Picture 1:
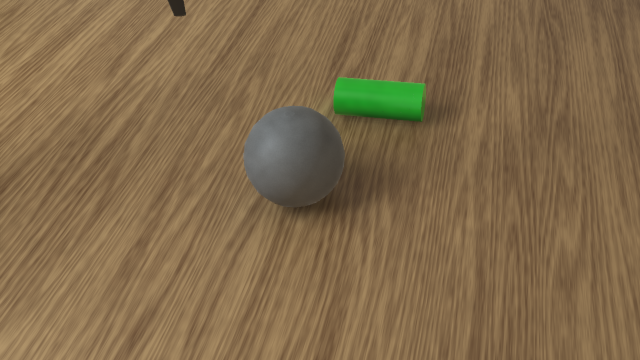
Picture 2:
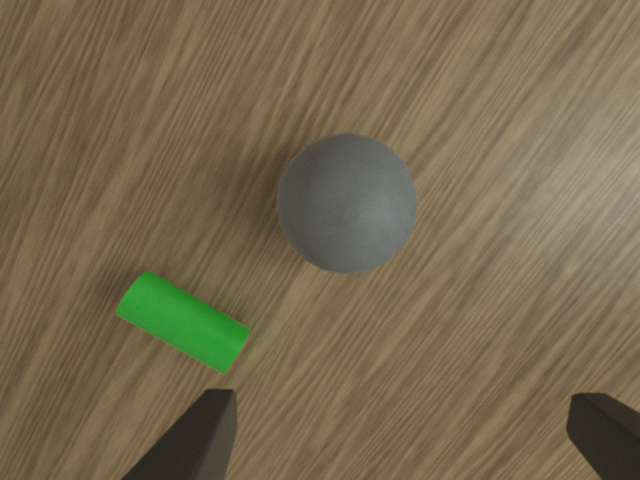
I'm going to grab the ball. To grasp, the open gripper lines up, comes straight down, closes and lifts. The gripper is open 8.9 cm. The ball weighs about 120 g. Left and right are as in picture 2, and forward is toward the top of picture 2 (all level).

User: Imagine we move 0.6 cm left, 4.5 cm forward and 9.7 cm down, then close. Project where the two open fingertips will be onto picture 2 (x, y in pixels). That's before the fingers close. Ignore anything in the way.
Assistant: (263, 201) and (439, 202)

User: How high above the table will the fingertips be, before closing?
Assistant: 4.3 cm

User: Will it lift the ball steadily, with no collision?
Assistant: Yes.
